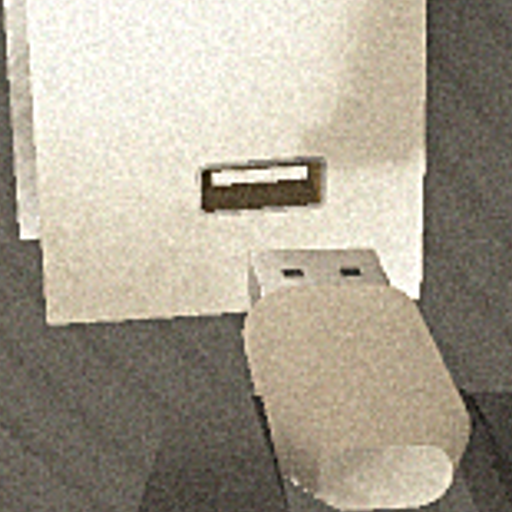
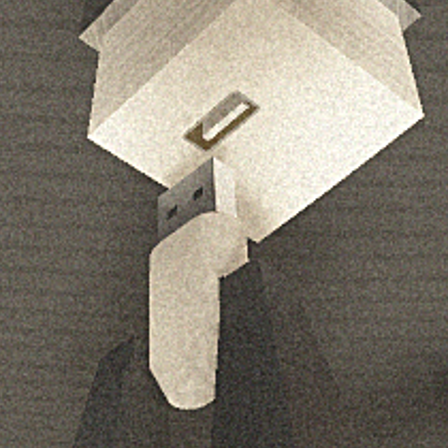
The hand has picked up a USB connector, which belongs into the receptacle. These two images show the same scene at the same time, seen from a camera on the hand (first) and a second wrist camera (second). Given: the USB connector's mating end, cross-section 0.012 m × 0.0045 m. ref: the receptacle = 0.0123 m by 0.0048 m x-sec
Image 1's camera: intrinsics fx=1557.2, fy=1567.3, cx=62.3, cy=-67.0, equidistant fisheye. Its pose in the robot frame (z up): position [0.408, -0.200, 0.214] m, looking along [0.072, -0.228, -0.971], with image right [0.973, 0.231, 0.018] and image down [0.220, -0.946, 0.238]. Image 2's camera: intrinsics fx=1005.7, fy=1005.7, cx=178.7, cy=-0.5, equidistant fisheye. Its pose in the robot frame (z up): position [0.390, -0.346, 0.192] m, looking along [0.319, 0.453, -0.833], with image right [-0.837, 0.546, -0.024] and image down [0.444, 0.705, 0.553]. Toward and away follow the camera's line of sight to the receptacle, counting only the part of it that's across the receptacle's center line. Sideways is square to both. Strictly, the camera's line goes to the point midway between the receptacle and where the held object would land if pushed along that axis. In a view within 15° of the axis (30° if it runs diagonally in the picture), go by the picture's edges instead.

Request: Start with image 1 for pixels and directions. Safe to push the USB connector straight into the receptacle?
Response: Not yet. Swing the USB connector's rear end 2° away from the camera, pivoting on its tip. Twist it 3° counterclockwise, as seen from its rear end. Shift the USB connector 1.8 mm left and 3.6 mm towards the camera. Then slide it straight in.

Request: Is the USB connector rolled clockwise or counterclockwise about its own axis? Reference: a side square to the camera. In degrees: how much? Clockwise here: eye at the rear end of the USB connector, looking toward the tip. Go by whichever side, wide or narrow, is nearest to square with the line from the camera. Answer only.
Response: clockwise, 21°
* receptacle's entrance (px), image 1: (261, 186)
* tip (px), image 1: (311, 270)
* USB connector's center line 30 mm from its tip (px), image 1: (368, 428)
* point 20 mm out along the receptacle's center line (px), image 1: (292, 273)
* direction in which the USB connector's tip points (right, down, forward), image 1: [0.00, -0.21, 0.98]
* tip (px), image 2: (195, 183)
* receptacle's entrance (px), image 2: (220, 122)
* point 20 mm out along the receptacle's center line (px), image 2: (221, 211)
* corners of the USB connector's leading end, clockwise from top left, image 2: (157, 197), (212, 155), (234, 169), (178, 210)
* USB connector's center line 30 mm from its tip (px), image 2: (200, 344)
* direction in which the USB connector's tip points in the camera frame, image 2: [-0.01, -0.56, 0.83]
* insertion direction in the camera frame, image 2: [0.02, -0.55, 0.83]
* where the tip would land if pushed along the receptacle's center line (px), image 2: (196, 123)
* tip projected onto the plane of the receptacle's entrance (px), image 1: (288, 210)

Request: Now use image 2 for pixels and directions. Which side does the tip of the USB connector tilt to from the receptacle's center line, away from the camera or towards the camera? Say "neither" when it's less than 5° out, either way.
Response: neither
